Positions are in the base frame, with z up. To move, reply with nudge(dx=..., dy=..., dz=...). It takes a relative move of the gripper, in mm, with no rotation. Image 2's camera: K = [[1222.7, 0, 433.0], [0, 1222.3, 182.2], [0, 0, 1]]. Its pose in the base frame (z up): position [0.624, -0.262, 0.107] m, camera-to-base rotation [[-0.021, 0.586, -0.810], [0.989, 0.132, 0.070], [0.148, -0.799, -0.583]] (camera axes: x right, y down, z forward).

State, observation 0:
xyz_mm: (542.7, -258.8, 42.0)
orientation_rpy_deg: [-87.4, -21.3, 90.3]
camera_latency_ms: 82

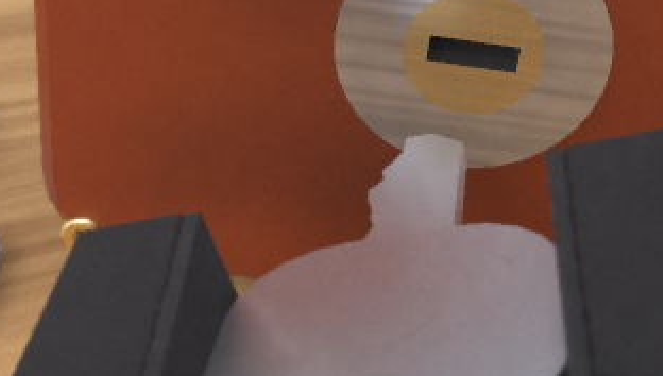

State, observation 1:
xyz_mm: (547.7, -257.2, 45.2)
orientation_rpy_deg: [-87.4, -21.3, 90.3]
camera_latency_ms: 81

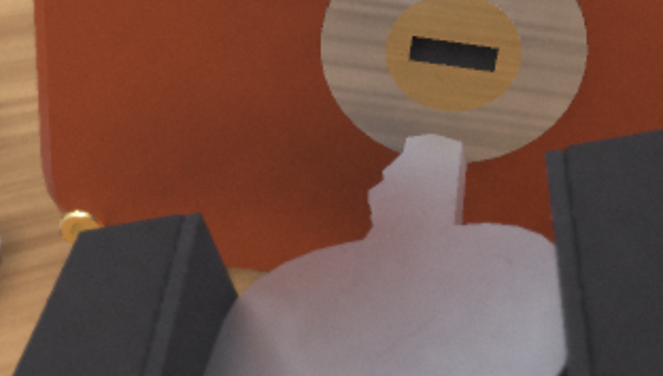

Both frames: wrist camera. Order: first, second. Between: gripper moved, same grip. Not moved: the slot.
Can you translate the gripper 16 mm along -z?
nudge(dx=0.0, dy=0.0, dz=-16.0)
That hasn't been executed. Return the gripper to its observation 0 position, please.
nudge(dx=-5.0, dy=-1.6, dz=-3.2)
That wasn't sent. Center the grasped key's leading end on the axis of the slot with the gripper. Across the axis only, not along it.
nudge(dx=0.0, dy=2.8, dz=1.5)
